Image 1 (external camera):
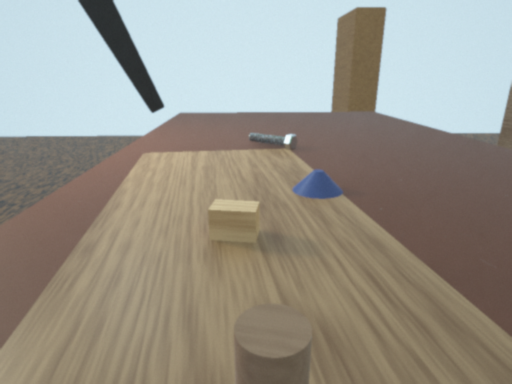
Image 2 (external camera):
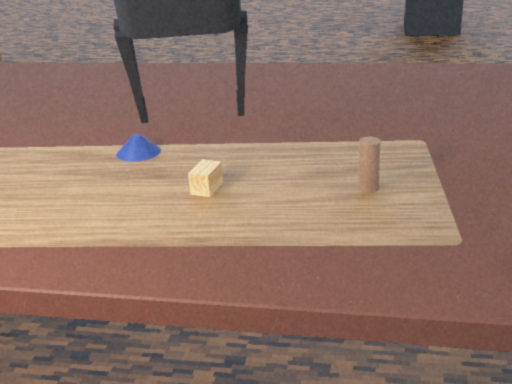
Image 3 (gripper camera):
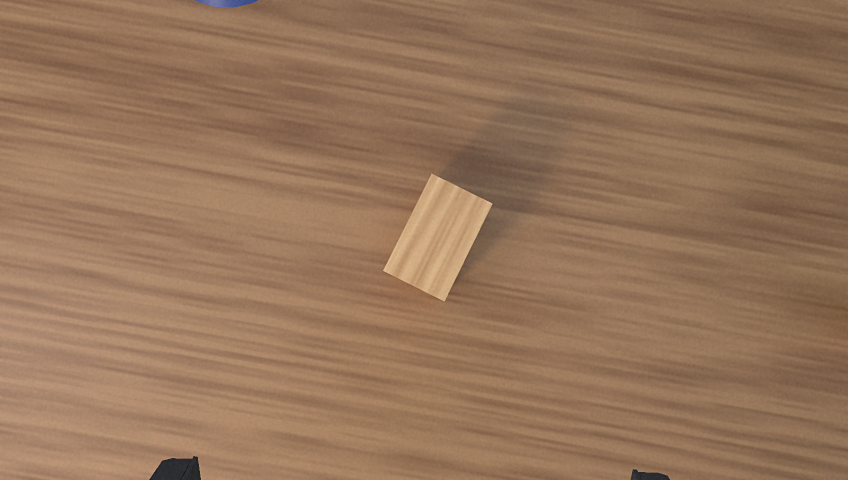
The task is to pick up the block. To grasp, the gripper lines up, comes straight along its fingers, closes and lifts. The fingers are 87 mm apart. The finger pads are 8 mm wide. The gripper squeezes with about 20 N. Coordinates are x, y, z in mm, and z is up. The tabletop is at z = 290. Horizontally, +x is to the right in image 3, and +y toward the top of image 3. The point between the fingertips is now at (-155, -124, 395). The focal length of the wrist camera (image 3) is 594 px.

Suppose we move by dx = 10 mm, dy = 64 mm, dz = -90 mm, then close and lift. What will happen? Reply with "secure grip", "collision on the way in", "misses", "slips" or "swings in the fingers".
secure grip

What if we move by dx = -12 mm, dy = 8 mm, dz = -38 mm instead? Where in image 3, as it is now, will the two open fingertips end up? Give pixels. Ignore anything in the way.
(209, 390) and (534, 400)

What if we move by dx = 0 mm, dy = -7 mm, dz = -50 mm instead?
(265, 435) and (570, 444)

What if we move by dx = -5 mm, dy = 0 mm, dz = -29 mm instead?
(224, 432) and (570, 442)
